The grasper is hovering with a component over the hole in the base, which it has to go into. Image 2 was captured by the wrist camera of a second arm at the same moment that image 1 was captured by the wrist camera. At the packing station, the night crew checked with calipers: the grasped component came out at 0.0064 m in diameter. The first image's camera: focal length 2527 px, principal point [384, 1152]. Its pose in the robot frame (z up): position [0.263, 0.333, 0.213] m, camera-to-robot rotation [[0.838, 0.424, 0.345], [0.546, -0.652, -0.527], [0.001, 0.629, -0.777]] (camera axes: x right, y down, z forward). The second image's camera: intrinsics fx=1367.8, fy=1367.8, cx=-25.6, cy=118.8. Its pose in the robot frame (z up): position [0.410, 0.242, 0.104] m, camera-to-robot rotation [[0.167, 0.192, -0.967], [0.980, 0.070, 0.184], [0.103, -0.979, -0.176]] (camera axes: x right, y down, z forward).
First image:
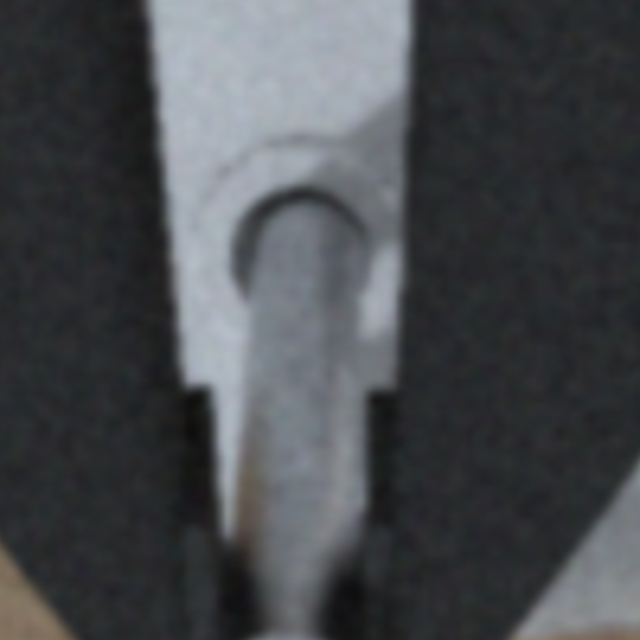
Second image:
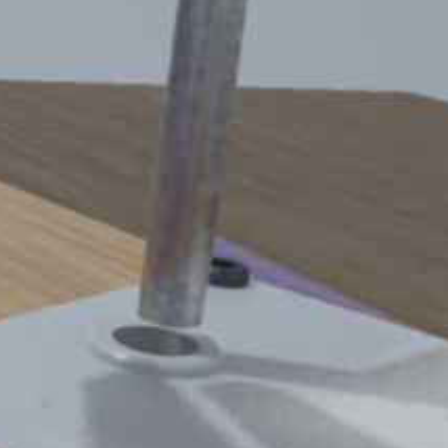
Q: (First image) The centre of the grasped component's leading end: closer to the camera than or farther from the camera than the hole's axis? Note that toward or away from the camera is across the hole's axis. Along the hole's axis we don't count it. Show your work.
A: The first image: tip at [309, 257], hole at [301, 259]
The second image: tip at [169, 317], hole at [155, 340]
Let g be the gap along the axis, d the offset away from the first image's camera, and s the offset to the right in the first image
s ≈ 0.5 mm
In the first image it looks -0.1 mm out along the axis: 0.34 g + 0.94 d = -0.1
In the second image it looks 2.4 mm out along the axis: 0.95 g - 0.23 d - 0.21 s = 2.4
Solving: g = 2.4 mm, d = -1.0 mm
=> closer
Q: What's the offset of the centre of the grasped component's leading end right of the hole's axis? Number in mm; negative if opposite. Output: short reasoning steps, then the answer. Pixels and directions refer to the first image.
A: Tip at [309, 257], hole at [301, 259]
Gap along the axis ≈ 2.4 mm
Pushed straight in, it lands at [309, 243]
Its miss has a component of 7.7 px right
Scale that way ≈ 16.73 px/mm
Offset = 7.7 / 16.73 = 0.5 mm
=> +0.5
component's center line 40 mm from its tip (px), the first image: [293, 563]
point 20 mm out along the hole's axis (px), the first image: [292, 391]
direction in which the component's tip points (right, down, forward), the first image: [-0.01, -0.63, 0.78]
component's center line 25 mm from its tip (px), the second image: [204, 63]
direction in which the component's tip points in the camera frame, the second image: [-0.10, 0.98, 0.18]
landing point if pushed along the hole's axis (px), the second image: [166, 340]
